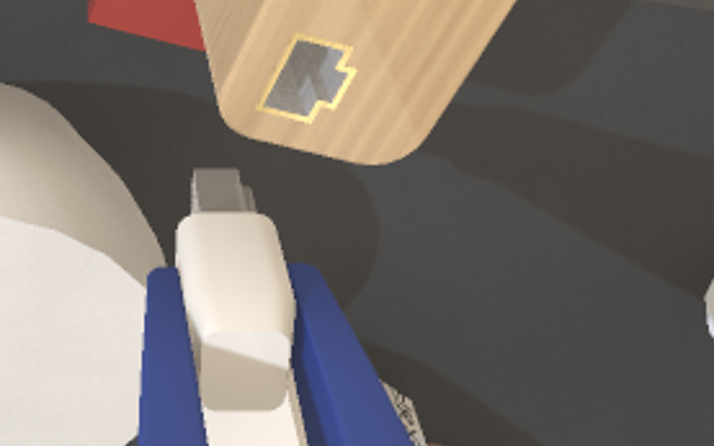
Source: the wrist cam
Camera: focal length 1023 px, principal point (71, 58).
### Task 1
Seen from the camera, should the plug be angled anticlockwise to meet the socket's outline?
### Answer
No
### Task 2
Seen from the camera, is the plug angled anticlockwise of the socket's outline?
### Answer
Yes
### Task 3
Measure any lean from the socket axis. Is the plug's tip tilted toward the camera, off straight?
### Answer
No.
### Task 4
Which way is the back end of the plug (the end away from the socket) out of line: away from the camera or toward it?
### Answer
Toward it
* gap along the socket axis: 1 mm
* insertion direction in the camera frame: [-0.02, -0.58, 0.82]
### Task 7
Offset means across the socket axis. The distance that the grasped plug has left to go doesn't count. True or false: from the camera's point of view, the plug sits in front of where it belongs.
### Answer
False
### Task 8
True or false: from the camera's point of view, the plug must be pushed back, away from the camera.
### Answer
False
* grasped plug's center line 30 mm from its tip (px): (236, 331)
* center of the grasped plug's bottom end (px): (213, 200)
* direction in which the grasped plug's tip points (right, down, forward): [0.03, -0.42, 0.91]
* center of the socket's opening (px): (303, 78)
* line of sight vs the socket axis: 39°
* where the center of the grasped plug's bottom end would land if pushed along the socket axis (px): (212, 194)
